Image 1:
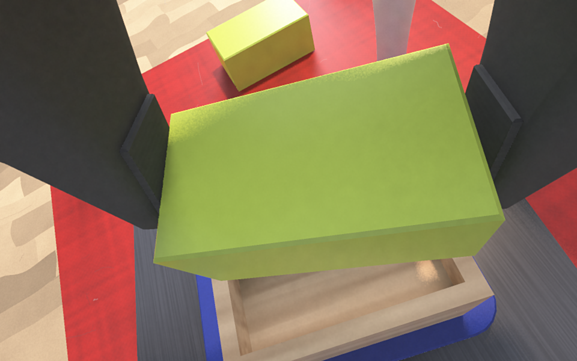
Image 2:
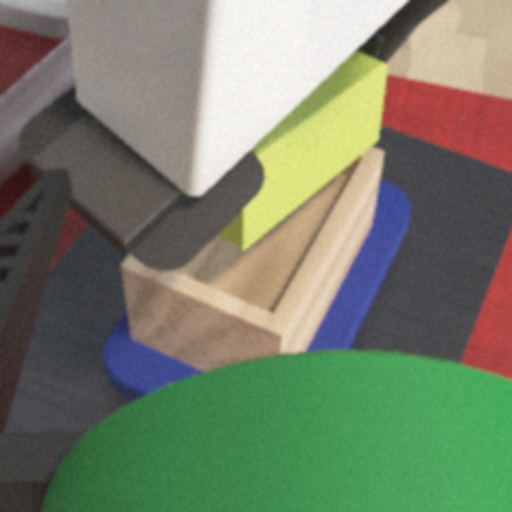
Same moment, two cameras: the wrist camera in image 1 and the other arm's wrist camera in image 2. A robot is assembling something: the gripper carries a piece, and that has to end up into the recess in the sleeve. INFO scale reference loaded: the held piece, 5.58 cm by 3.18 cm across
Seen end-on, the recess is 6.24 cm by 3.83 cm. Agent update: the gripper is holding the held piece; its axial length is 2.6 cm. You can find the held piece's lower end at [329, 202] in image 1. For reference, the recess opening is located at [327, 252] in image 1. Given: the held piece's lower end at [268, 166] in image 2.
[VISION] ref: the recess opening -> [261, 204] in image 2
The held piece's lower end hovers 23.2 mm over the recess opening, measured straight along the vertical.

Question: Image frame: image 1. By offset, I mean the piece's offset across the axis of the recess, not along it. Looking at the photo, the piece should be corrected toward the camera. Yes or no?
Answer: Yes

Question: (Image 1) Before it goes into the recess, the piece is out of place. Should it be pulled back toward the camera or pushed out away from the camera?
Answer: Pulled back

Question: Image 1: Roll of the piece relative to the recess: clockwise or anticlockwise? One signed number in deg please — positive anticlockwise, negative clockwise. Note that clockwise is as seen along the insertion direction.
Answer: -14

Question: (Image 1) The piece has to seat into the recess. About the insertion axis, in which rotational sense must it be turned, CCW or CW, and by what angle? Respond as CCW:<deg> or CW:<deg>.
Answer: CCW:14

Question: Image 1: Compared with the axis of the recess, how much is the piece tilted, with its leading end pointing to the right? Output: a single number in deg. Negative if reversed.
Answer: 7

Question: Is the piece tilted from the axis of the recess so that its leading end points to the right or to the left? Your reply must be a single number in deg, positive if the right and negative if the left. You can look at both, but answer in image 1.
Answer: 7

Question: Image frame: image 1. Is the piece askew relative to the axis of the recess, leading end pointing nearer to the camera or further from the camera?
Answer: further
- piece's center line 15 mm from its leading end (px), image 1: [313, 178]
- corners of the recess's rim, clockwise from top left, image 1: [218, 229], [401, 164], [465, 282], [240, 356]
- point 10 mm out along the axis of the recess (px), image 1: [323, 241]
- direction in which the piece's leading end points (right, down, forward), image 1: [0.31, 0.38, 0.87]
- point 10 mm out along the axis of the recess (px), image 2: [262, 181]
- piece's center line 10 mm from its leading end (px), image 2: [269, 136]
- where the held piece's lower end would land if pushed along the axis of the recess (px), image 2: [266, 221]
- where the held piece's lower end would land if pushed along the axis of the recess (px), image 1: [338, 235]

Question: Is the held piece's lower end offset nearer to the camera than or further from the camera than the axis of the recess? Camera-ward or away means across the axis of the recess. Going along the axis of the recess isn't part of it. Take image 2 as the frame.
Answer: nearer

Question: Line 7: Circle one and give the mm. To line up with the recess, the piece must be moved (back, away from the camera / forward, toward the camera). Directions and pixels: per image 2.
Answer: Back, away from the camera, 5.9 mm
